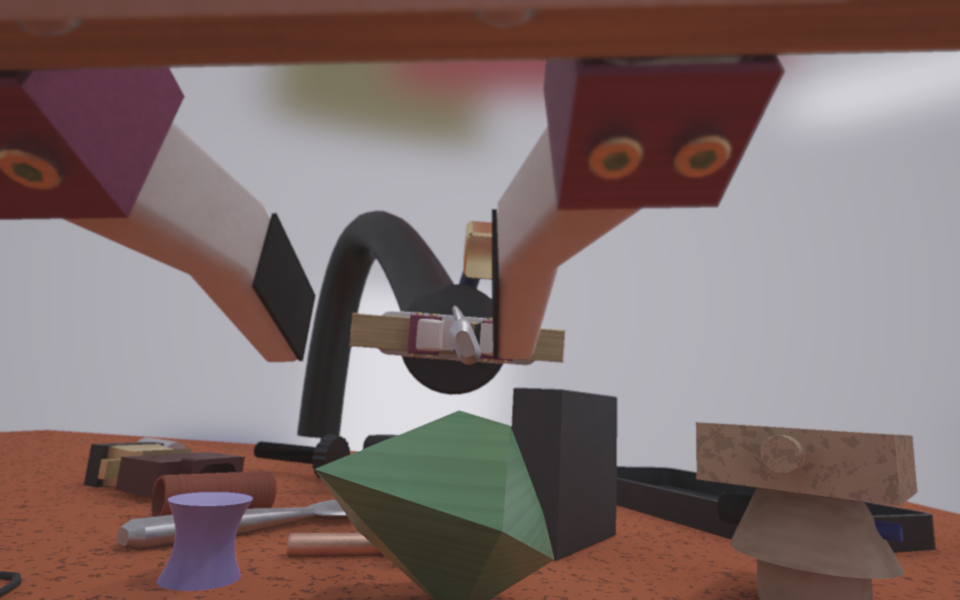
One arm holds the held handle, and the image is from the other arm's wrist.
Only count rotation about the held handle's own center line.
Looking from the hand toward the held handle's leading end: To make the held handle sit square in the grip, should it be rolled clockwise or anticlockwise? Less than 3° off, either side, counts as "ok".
Anticlockwise
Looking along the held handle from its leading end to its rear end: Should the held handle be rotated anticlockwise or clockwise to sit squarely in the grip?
Clockwise
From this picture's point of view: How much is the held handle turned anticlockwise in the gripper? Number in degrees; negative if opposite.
27
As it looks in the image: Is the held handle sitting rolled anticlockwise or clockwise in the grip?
Anticlockwise
